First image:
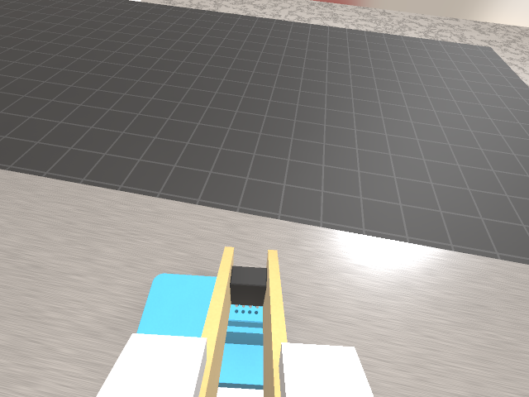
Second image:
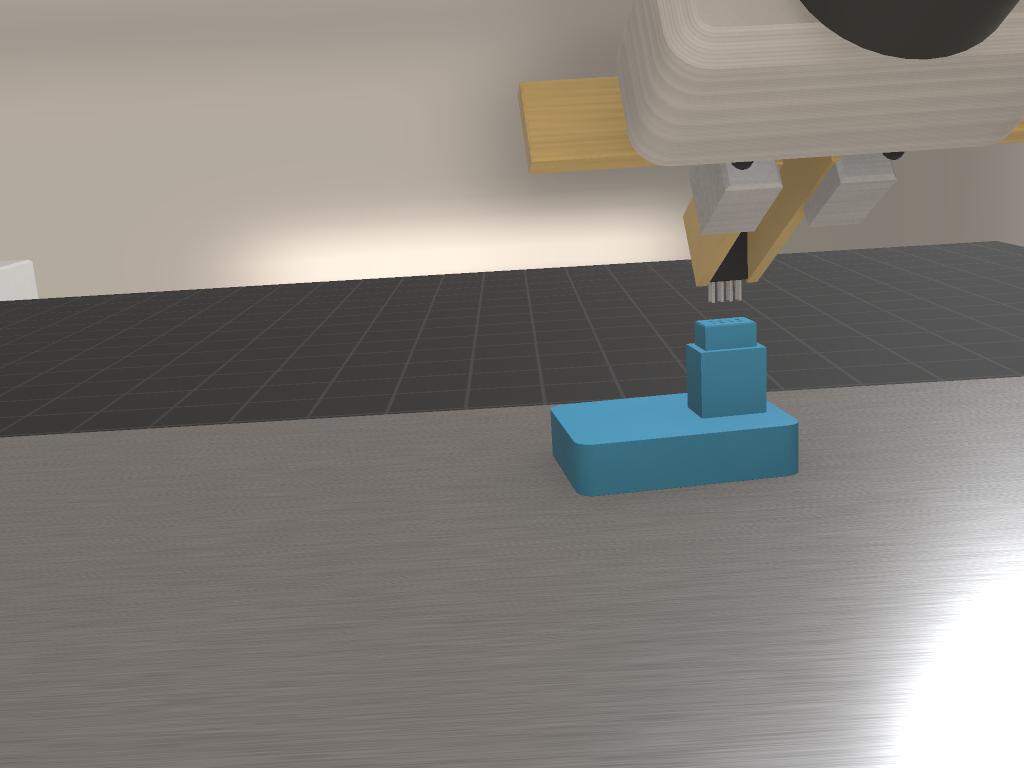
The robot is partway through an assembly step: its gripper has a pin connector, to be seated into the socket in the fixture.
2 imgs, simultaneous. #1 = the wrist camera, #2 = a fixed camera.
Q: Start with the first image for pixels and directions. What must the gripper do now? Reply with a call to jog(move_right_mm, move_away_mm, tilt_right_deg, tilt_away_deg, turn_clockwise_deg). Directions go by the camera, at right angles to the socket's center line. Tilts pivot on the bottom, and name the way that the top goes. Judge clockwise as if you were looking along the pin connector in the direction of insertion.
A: jog(-0.1, -0.1, 0, 0, 0)

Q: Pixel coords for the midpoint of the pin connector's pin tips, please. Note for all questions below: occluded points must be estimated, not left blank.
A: (247, 303)

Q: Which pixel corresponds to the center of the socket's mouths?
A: (246, 308)

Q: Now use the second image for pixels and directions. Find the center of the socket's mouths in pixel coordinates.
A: (725, 321)

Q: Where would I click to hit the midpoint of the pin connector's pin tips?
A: (725, 300)

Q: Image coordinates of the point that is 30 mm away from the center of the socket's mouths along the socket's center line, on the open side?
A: (723, 213)

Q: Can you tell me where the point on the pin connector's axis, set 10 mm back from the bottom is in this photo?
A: (724, 265)

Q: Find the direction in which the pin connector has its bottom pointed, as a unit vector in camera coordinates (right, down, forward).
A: [0.06, 0.97, 0.23]

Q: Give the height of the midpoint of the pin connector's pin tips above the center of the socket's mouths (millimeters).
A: 5.8 mm

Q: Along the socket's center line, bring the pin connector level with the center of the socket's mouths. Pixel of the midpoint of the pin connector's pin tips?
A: (725, 321)

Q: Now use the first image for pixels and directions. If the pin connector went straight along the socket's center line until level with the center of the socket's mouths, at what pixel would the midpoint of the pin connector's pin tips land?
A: (246, 308)
